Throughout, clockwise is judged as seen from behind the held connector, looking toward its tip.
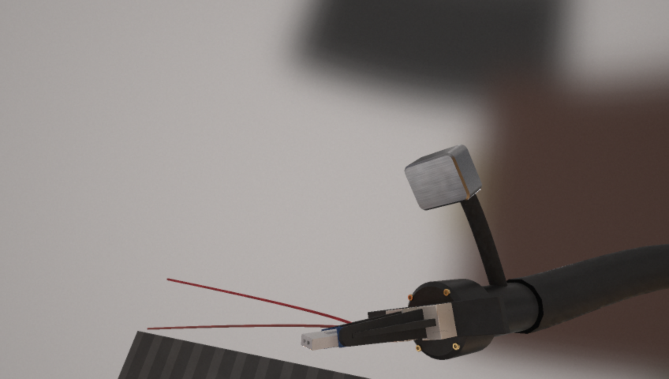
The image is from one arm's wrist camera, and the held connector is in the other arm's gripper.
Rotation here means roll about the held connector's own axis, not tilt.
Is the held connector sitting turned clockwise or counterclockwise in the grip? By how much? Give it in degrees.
Counterclockwise, 17°

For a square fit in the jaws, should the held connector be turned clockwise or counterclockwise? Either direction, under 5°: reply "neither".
Clockwise
